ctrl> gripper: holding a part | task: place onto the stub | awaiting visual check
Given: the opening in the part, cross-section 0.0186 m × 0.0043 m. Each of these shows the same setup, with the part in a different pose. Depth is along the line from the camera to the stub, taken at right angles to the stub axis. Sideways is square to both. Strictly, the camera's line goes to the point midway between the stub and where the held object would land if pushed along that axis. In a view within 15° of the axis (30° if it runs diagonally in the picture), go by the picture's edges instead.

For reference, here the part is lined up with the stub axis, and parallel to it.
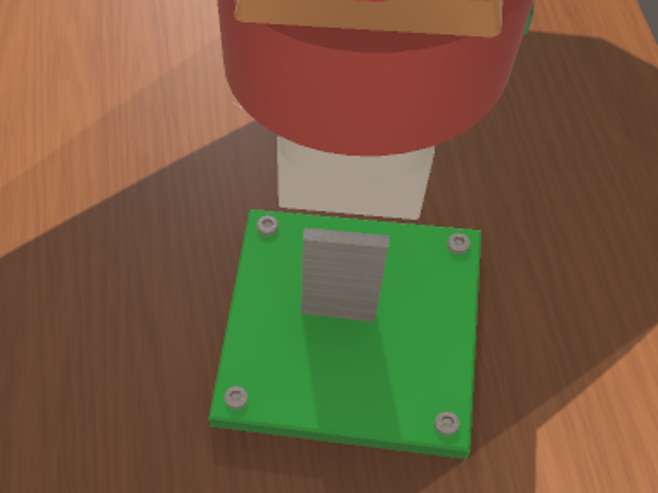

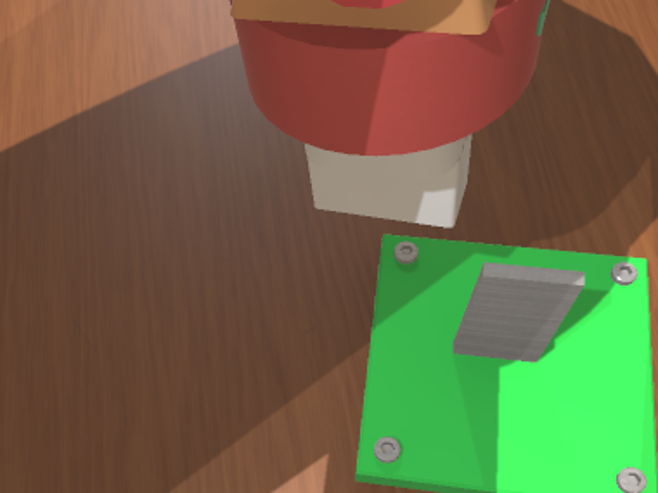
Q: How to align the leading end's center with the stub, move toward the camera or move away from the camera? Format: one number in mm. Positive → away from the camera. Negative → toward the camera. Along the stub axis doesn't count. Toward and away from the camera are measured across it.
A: -6.4
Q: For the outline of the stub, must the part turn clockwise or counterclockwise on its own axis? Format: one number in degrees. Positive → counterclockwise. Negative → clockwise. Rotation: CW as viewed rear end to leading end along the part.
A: 10
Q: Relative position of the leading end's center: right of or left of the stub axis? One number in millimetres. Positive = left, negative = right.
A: 28.3
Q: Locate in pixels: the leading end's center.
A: [389, 194]
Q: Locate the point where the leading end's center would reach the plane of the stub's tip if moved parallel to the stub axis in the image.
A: [387, 206]

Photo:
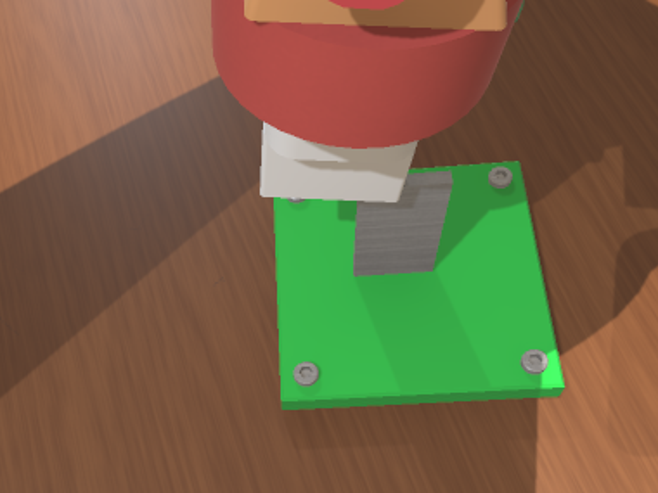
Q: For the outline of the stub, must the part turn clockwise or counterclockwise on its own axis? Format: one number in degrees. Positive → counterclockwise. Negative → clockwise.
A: 3
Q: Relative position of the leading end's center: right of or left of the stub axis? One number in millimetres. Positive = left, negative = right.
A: 14.1
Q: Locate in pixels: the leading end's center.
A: [329, 175]
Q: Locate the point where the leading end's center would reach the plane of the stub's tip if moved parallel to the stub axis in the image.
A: [329, 184]

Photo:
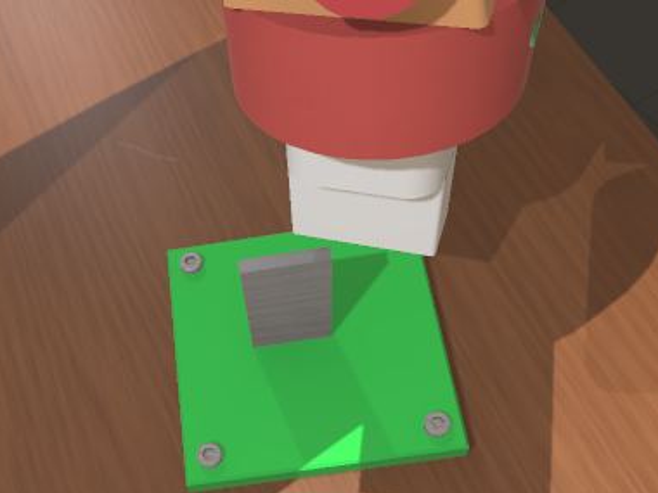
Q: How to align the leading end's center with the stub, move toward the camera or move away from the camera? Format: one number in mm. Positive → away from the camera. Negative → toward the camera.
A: -4.4
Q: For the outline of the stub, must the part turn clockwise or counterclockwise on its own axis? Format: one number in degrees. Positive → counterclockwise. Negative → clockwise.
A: 24
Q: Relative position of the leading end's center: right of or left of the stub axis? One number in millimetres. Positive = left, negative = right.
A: -15.3
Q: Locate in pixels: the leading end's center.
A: [369, 223]
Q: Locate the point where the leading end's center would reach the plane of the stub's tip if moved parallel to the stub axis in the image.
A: [368, 237]

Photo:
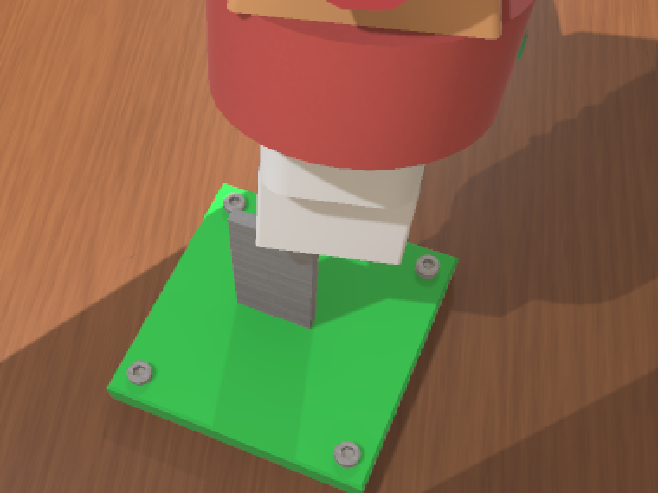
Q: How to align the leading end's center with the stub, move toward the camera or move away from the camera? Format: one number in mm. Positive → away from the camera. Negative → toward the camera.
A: 3.0
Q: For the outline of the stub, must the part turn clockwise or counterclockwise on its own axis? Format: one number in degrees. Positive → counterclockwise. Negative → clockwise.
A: -15
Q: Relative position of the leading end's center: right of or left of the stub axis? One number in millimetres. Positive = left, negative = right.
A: -10.5
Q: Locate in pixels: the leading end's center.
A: [330, 234]
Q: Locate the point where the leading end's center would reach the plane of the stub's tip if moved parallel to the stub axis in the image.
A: [330, 240]

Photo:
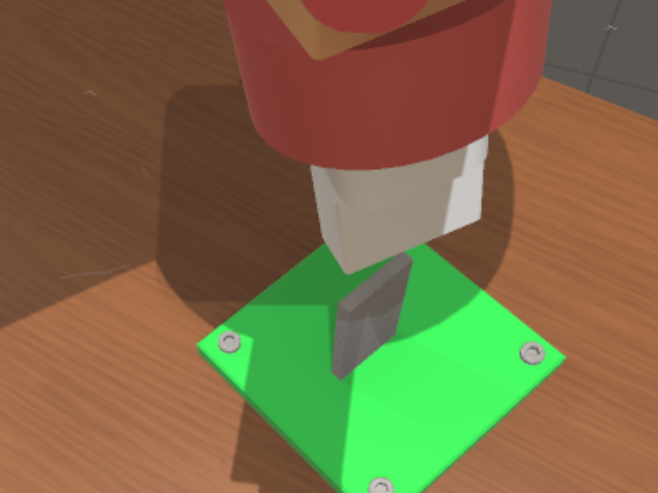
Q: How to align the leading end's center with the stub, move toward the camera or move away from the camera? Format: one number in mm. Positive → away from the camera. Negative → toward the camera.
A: -3.7
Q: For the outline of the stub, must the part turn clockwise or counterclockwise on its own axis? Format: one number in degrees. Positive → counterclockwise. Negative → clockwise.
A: 20
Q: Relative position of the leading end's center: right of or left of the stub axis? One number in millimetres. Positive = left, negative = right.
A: -2.5
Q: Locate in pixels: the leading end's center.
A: [399, 228]
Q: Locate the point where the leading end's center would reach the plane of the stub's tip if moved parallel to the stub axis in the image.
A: [392, 266]

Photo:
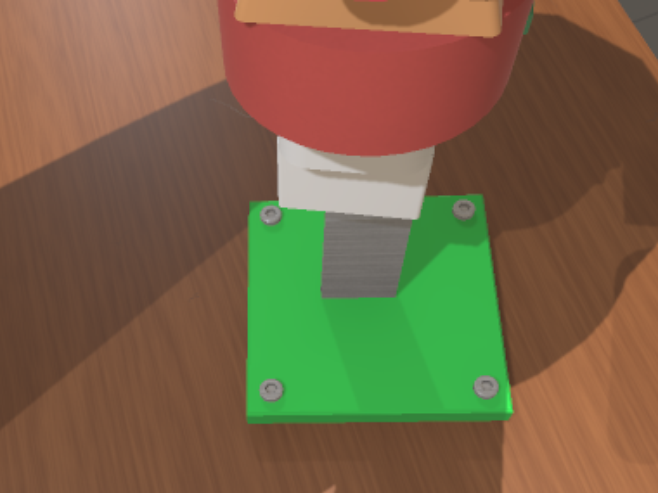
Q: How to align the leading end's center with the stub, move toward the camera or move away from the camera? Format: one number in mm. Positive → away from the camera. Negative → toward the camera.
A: 4.1
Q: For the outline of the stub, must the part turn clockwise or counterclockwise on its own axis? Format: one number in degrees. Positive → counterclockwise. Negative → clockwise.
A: 9
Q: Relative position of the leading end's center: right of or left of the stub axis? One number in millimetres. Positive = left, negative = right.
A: 3.9
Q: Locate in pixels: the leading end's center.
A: [351, 189]
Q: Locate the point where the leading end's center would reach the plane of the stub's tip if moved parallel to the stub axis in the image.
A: [347, 228]

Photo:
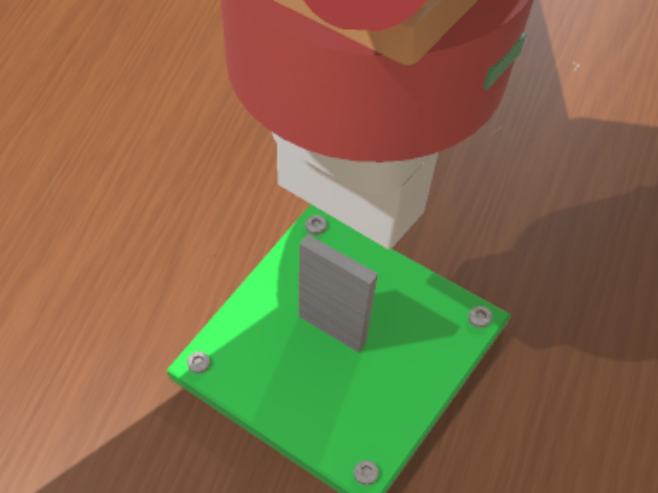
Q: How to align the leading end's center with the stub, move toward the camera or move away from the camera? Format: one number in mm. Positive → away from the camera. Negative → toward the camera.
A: -1.8
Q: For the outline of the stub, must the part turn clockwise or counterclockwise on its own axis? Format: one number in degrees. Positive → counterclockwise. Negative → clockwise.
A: 2
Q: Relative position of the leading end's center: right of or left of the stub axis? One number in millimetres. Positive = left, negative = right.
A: -1.1
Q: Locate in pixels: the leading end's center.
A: [349, 197]
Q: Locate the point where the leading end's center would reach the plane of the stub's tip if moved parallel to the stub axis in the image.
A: [344, 251]
